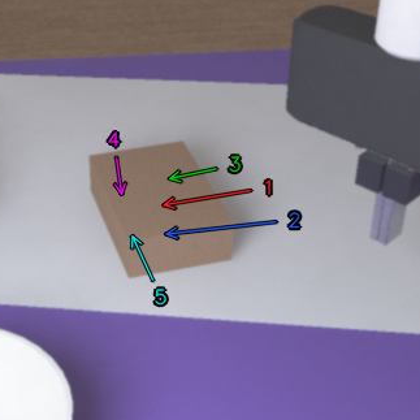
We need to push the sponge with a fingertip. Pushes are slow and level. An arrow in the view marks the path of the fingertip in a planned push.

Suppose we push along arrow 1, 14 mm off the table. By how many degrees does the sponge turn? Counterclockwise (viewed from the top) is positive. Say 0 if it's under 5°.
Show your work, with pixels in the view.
The push goes from [251, 190] to [163, 204].
In the view, it goes mostly left.
The center of mass is at [157, 205].
The push's line passes through the center of mass.
Pushing left, through the center of mass, slides it with almost no turn.
Answer: 0
